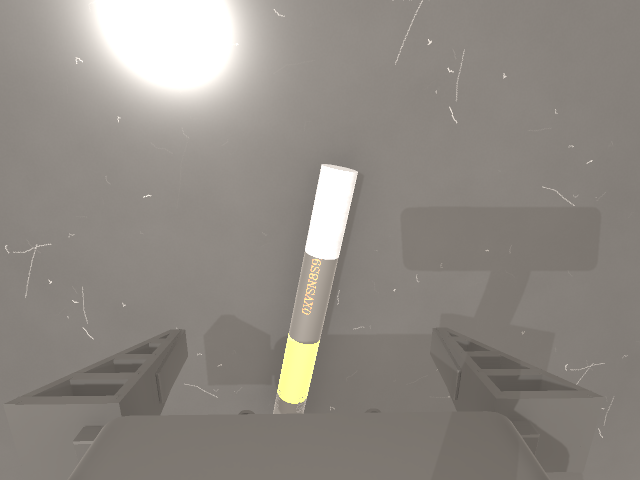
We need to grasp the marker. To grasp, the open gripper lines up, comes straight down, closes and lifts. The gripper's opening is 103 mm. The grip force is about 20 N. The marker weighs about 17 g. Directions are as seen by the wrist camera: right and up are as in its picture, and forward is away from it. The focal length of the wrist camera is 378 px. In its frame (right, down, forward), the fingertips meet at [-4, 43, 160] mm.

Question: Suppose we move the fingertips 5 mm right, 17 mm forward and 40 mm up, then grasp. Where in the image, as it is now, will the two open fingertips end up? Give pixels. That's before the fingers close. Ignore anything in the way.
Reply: [210, 247] and [430, 247]

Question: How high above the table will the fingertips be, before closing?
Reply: 7 mm

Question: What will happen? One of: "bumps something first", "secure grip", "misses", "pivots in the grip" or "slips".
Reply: secure grip

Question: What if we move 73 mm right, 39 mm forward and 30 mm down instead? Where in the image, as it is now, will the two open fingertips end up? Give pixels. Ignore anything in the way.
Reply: [353, 379] and [547, 377]

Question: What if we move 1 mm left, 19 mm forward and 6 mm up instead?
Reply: [199, 319] and [417, 318]

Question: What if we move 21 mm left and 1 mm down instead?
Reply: [135, 346] and [380, 344]

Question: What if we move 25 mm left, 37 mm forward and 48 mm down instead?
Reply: [163, 416] and [362, 414]

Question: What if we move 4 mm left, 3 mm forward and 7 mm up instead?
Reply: [180, 325] and [420, 323]

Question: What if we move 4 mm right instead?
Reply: [196, 342] and [440, 340]
